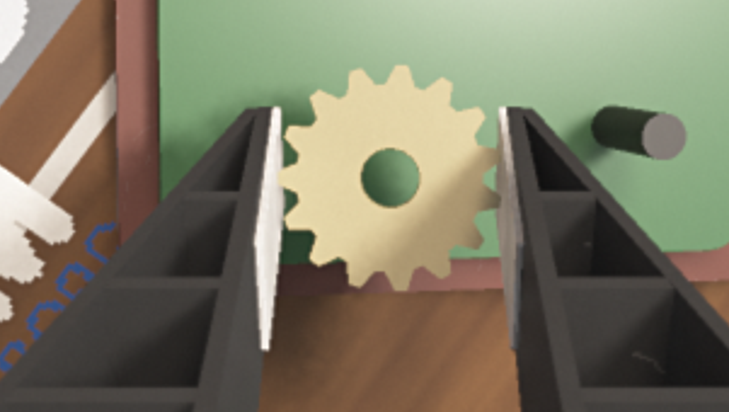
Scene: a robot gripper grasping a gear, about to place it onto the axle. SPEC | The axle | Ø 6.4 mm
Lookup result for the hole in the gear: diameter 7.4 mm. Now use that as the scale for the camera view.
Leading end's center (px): [389, 177]
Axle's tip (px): [664, 137]
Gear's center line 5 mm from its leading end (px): [389, 178]
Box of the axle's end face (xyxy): [642, 113, 686, 160]
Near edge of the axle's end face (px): [643, 130]
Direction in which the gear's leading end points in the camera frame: [0.00, -0.02, 1.00]
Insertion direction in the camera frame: [-0.22, -0.11, 0.97]
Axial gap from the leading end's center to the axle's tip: 5.8 mm
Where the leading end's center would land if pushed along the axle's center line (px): [380, 173]

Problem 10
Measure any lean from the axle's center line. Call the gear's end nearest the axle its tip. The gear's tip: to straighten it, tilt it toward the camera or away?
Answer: Toward, by 14°.

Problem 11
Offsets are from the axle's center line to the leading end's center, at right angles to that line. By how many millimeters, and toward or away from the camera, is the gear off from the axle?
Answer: 37.0 mm toward the camera.

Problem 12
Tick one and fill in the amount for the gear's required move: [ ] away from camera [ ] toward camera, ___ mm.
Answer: Away from camera, 37.0 mm
